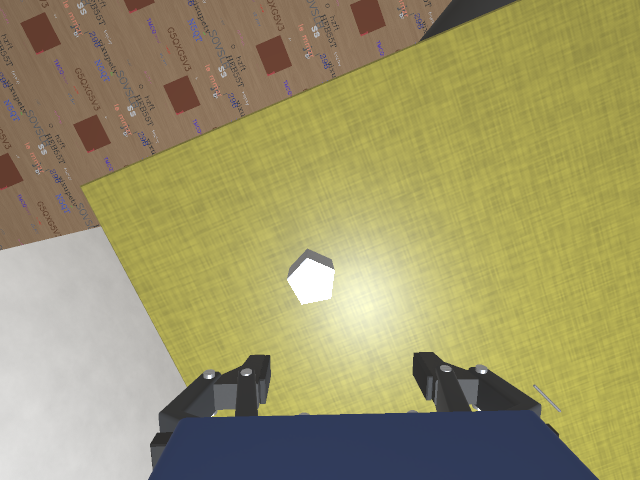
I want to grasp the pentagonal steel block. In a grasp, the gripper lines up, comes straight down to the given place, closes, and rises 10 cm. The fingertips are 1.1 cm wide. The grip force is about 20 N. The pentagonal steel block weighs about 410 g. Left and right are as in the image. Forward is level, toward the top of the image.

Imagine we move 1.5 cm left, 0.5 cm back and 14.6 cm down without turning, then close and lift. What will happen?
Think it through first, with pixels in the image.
Open fingertips: (271, 282) and (347, 282)
Their height above the table: 4.7 cm
Way in: clear.
Between the pads: nothing. They close 0.6 cm short of it.
Answer: The fingers miss it, and close on air.
